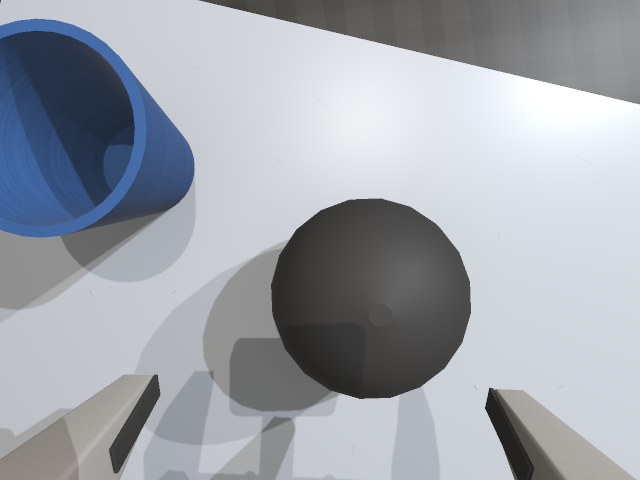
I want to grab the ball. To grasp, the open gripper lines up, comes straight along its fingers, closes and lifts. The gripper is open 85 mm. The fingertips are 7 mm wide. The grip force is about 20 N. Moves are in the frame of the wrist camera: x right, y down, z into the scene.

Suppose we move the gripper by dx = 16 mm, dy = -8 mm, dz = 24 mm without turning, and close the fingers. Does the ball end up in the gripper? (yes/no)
no

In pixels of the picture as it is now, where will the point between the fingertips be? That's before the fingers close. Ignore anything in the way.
[372, 338]

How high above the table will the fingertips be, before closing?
65 mm
